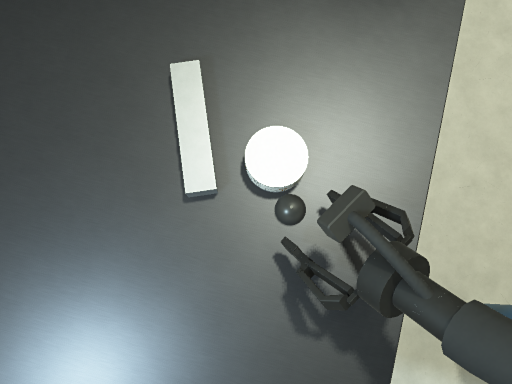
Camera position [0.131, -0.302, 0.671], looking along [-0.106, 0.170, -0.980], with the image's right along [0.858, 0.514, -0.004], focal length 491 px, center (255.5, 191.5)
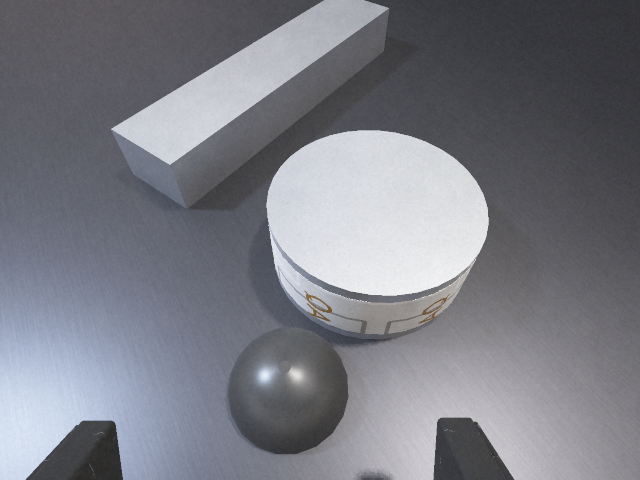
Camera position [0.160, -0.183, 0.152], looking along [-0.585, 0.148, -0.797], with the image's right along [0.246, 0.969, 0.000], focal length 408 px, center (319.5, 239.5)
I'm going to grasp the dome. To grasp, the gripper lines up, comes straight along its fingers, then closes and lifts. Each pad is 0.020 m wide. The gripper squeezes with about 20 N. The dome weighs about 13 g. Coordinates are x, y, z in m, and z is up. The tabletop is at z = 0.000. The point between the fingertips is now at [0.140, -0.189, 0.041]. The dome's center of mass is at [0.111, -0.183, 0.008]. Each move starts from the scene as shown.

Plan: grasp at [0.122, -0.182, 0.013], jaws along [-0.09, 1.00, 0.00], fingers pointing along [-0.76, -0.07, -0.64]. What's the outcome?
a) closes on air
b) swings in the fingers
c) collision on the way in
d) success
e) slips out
e

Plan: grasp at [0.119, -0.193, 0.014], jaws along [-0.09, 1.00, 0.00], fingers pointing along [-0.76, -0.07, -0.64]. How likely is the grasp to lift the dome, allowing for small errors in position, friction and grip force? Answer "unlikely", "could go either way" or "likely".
unlikely

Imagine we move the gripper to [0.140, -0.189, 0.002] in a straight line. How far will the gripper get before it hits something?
About 0.033 m

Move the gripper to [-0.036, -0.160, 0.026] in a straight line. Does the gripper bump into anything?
Yes
